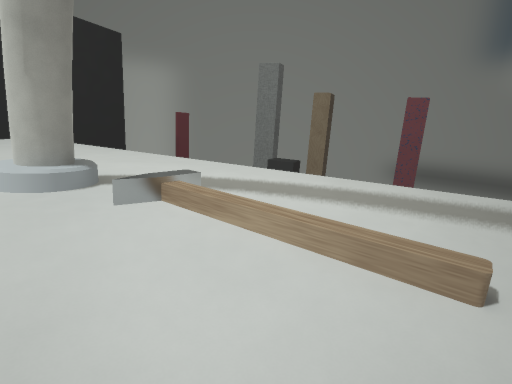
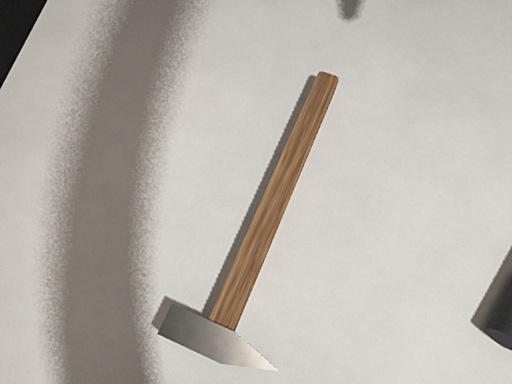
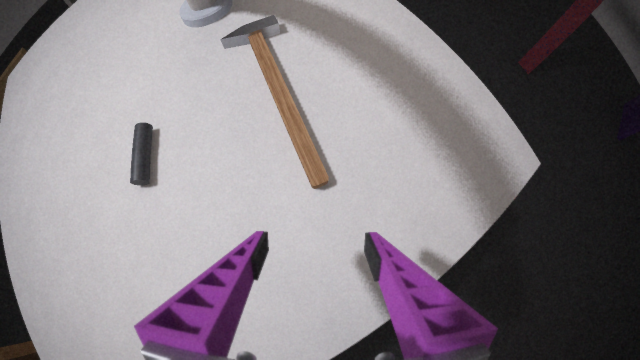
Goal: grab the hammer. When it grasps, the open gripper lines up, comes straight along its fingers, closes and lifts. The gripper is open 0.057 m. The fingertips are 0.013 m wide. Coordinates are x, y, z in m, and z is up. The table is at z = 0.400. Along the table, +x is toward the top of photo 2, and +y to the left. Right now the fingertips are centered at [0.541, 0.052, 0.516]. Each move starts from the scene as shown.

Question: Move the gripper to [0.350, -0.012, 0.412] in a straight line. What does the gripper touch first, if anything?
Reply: The rod

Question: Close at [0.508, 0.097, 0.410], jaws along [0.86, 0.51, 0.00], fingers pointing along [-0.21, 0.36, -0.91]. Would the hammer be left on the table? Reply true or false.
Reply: true

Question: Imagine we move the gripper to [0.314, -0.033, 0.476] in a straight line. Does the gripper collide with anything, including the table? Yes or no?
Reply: No

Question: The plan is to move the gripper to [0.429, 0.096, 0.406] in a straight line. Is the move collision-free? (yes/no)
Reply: no

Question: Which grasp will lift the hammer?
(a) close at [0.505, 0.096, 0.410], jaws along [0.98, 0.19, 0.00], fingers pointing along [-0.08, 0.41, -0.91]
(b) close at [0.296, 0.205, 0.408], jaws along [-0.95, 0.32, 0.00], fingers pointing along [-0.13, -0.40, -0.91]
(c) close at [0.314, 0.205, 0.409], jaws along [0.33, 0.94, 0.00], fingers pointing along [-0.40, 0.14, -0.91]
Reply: (b)

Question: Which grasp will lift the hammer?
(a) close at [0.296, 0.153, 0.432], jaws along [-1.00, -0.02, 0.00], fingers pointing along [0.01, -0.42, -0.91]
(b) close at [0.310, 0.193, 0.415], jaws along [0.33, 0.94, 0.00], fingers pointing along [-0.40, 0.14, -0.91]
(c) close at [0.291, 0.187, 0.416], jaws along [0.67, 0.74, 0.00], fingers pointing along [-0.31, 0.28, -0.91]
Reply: (b)
